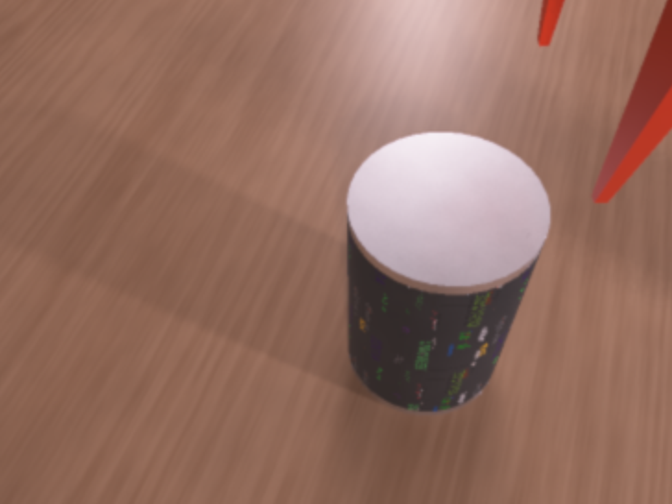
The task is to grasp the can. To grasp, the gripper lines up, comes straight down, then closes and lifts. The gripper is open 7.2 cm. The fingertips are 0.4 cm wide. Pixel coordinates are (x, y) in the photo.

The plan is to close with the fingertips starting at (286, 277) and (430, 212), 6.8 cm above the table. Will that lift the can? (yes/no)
no
